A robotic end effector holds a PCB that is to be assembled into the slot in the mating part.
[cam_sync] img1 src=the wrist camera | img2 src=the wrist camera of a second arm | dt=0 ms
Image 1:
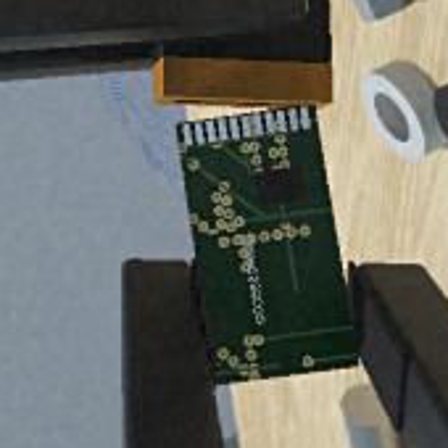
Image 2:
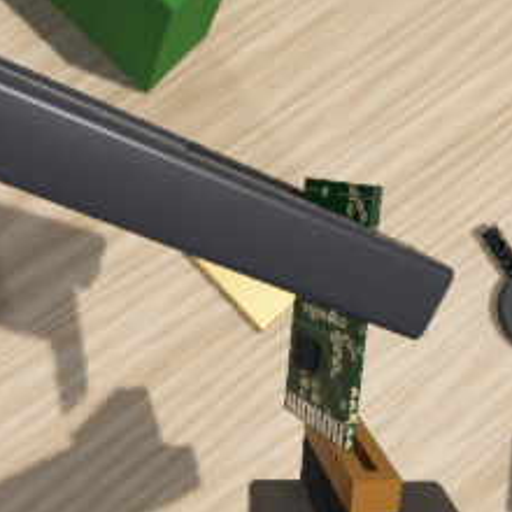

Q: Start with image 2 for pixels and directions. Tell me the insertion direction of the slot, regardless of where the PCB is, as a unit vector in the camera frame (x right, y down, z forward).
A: [0.00, 0.92, 0.40]
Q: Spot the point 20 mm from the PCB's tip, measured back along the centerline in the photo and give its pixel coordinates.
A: (327, 320)
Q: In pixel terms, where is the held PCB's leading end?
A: (316, 428)
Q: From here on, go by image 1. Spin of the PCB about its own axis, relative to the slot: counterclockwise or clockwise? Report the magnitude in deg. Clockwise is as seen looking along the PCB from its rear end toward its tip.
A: 11° counterclockwise
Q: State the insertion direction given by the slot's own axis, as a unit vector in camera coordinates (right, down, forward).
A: [0.02, -0.98, 0.20]
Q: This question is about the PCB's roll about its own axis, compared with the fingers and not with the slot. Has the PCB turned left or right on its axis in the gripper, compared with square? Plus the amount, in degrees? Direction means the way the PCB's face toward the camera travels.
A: 1° left
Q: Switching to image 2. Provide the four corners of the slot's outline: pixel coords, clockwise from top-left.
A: (325, 406), (336, 405), (378, 471), (365, 471)
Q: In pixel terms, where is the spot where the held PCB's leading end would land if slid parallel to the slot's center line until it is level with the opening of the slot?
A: (315, 443)
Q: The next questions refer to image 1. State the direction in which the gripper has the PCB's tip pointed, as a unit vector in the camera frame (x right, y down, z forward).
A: [-0.14, -0.98, 0.11]
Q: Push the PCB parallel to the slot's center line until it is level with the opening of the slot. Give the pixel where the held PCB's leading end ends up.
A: (243, 95)
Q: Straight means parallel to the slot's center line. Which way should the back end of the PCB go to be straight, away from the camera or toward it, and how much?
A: Toward the camera, 7 degrees.
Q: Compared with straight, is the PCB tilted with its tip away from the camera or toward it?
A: It's tilted with its tip toward the camera.
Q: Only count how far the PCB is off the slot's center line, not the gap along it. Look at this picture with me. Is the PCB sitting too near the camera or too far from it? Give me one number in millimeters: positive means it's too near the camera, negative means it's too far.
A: +7.4 mm
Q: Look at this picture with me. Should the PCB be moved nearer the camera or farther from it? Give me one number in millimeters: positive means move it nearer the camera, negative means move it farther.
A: -7.4 mm
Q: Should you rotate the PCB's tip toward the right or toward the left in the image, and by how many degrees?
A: Toward the right, 8°
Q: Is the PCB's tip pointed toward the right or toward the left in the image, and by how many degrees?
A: Toward the left, 8°
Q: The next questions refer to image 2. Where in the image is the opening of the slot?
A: (350, 436)
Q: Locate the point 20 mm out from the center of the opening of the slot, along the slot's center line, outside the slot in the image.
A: (360, 336)
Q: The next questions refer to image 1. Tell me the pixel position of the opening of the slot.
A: (242, 103)
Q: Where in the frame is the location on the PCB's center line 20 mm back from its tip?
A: (263, 231)
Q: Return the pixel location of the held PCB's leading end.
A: (244, 113)
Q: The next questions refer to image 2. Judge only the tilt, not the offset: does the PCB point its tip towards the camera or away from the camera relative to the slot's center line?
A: Towards
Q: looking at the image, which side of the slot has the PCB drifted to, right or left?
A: left
